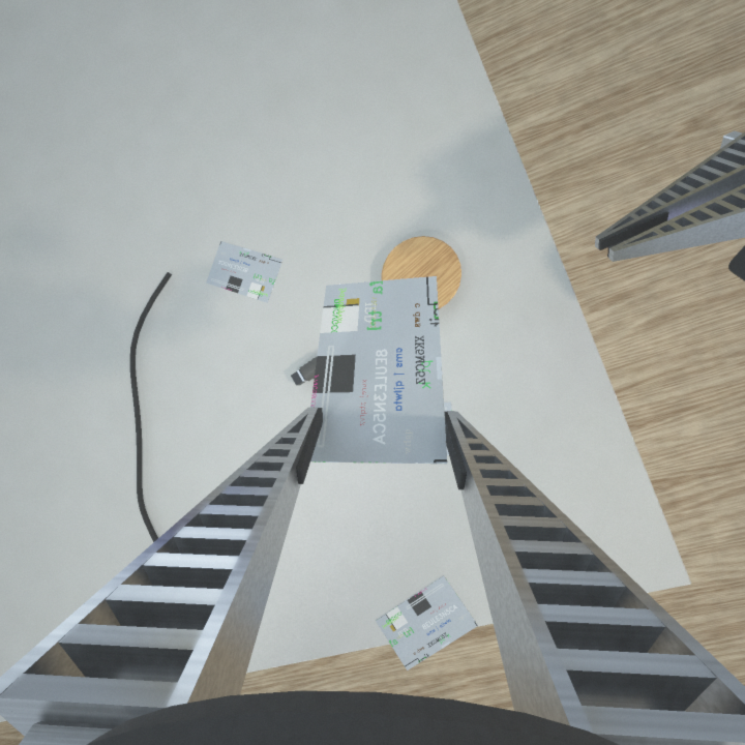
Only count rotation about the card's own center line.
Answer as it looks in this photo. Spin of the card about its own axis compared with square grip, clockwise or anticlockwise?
Anticlockwise
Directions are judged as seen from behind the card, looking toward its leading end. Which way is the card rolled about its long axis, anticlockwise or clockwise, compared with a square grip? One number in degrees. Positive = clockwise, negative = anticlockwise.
-8.5
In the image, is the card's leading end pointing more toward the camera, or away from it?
Away
